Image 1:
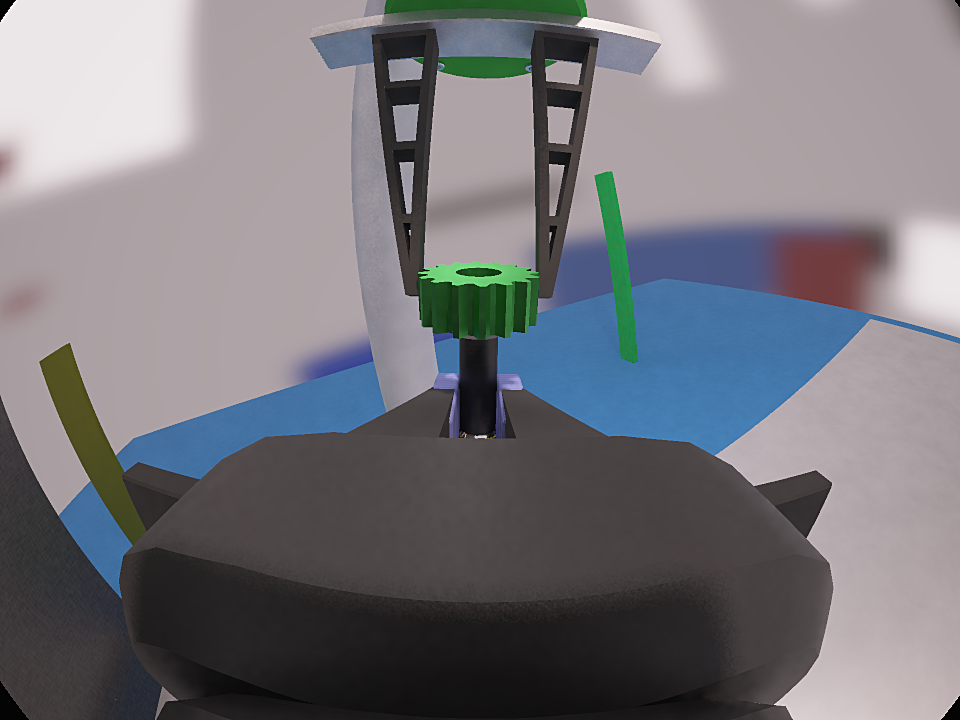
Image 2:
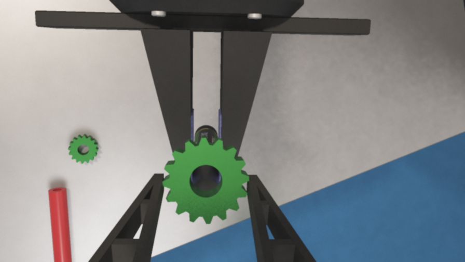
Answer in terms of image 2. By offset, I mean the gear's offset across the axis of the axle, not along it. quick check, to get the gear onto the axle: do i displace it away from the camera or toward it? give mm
away from the camera, 8.9 mm

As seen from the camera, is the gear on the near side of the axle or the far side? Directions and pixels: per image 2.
near

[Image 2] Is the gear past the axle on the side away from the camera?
No

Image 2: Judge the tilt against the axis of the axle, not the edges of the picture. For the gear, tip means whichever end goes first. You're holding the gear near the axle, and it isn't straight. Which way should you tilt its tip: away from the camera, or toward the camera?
toward

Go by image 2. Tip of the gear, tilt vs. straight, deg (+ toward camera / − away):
-10°

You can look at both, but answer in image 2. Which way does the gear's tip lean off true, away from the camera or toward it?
Away
